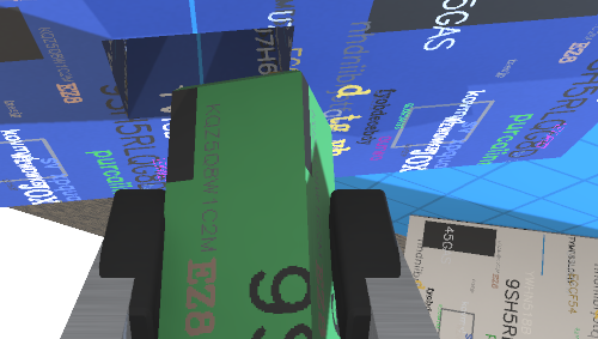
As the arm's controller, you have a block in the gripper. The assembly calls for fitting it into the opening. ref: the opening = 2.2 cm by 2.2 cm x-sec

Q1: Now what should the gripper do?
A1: Swing the block's back end 6° to the right and 2° further from the camera, pivoting on its tip. Turn it 18° clockwise, as seen from its back end. Move the block 0.0063 m to the left and 0.0025 m nearer to the camera. Then slide it straight in.

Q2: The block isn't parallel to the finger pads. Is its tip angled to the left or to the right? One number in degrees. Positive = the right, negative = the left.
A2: 0

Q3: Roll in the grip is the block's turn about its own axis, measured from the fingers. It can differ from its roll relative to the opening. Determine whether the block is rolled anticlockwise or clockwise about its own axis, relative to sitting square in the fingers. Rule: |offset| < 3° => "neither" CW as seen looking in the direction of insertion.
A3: anticlockwise

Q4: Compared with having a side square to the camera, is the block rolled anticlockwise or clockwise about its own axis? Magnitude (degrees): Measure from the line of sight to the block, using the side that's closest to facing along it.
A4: 17° anticlockwise

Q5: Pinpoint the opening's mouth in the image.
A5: (203, 77)

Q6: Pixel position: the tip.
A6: (255, 105)

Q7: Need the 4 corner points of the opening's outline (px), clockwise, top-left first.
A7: (101, 40), (294, 25), (284, 106), (128, 119)

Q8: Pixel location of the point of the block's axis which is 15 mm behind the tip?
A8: (255, 219)

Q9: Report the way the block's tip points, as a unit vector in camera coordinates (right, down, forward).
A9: [0.00, -0.85, 0.52]

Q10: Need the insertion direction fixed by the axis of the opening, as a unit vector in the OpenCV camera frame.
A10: [-0.10, -0.87, 0.48]

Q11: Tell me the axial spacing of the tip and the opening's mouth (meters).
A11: 0.0034

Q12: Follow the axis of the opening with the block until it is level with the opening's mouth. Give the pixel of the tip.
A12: (252, 81)

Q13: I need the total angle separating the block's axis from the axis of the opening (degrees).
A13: 6
